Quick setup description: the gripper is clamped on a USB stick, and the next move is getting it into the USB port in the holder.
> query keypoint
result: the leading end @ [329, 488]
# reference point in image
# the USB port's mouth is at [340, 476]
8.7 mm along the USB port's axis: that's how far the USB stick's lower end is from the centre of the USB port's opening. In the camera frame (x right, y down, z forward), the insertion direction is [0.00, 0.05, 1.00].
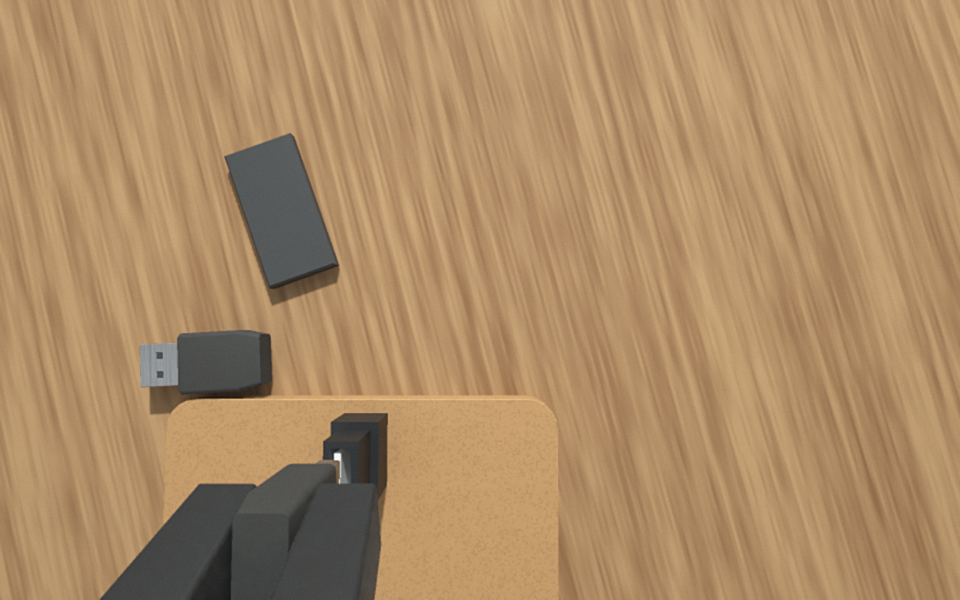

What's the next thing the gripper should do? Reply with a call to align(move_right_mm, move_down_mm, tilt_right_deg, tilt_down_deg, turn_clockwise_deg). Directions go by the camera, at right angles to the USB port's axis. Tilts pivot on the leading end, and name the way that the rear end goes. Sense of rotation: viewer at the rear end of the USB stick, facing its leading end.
align(0.0, -0.1, 0, 0, 0)
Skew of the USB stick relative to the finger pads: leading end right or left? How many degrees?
0.0°
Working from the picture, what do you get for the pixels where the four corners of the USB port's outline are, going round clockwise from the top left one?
[330, 448], [351, 448], [350, 503], [329, 503]
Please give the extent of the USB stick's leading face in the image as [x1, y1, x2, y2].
[317, 459, 340, 518]
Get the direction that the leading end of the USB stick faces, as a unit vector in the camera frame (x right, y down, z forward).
[0.00, 0.05, 1.00]
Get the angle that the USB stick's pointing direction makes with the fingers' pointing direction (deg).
23.1°
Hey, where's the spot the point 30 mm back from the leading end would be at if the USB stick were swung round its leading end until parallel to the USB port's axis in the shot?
[272, 550]
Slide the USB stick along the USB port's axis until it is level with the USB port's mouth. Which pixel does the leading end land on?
[340, 476]
